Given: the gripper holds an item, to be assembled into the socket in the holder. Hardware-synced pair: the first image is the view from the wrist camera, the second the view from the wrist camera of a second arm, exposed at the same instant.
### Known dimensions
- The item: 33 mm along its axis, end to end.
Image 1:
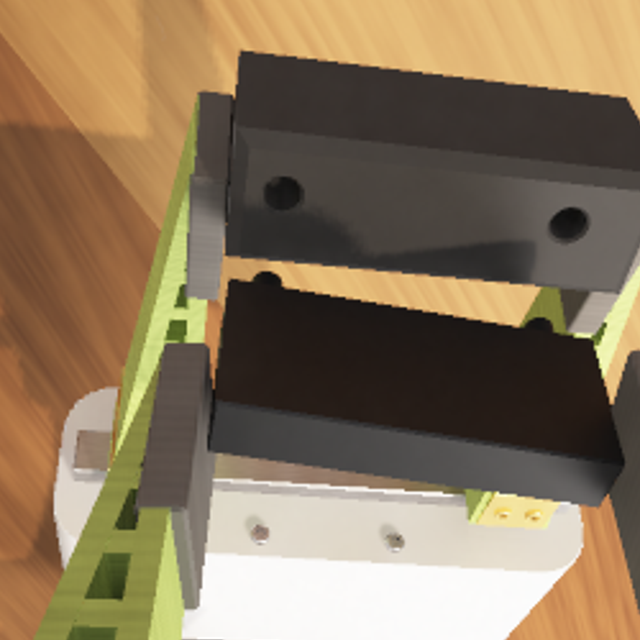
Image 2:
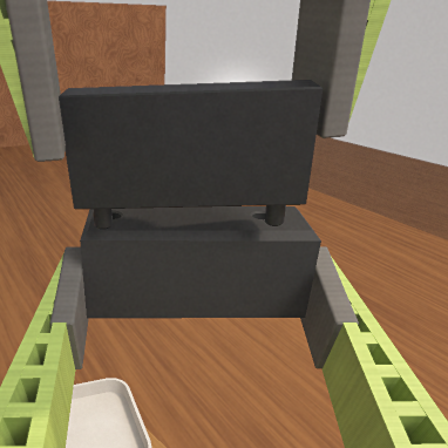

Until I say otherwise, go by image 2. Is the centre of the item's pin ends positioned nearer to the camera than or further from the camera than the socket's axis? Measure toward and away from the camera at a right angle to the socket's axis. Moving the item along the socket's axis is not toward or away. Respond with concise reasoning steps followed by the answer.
Image 2: leading end at (188, 224), socket at (186, 215)
Image 1: leading end at (404, 304), socket at (428, 211)
Let g be the gap along the axis, d the offset away from image 2's camera, and s the offset to the right in image 2
s ≈ 0.4 mm
In image 2 it looks -2.5 mm out along the axis: 0.93 g + 0.38 d = -2.5
In image 1 it looks 13.2 mm out along the axis: 0.54 g - 0.74 d + 0.4 s = 13.2
Solving: g = 3.5 mm, d = -15.1 mm
Answer: nearer

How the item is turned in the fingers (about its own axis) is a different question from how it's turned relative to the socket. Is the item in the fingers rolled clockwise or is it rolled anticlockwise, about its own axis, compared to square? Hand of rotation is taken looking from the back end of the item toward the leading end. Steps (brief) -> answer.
Across its leading end, its midline runs from (95, 226) to (283, 223)
Square in the fingers, that would run from (94, 234) to (278, 215)
So it's rolled about 11° clockwise
Answer: clockwise

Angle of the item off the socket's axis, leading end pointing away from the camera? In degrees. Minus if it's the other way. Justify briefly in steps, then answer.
Leading end at (188, 224)
30 mm back along its center line: (187, 103)
If it were straight, that would be at (193, 102)
The difference has a component of 0.8 px nearer to the camera
At about 0.76 px/mm, that's 0.8 / 0.76 = 1.1 mm
Its back end leans asin(1.1 / 30) = 2° that way, so its leading end points further from the camera
Answer: 2

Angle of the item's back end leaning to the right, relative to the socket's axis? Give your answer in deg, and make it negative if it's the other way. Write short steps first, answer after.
Leading end at (188, 224)
30 mm back along its center line: (187, 103)
If it were straight, that would be at (193, 102)
The difference has a component of 6.0 px to the left
At about 4.42 px/mm, that's 6.0 / 4.42 = 1.4 mm
Its back end leans asin(1.4 / 30) = 3° that way, so its leading end points to the right
Answer: -3

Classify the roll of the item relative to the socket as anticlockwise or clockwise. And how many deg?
clockwise, 3°
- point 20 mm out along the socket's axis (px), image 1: (445, 290)
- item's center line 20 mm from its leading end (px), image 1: (411, 390)
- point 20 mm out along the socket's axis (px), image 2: (189, 146)
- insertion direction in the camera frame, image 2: [-0.01, 0.86, 0.51]
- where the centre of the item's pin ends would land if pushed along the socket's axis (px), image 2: (187, 236)
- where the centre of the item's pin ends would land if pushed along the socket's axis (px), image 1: (402, 291)

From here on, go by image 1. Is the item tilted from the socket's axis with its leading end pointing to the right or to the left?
right
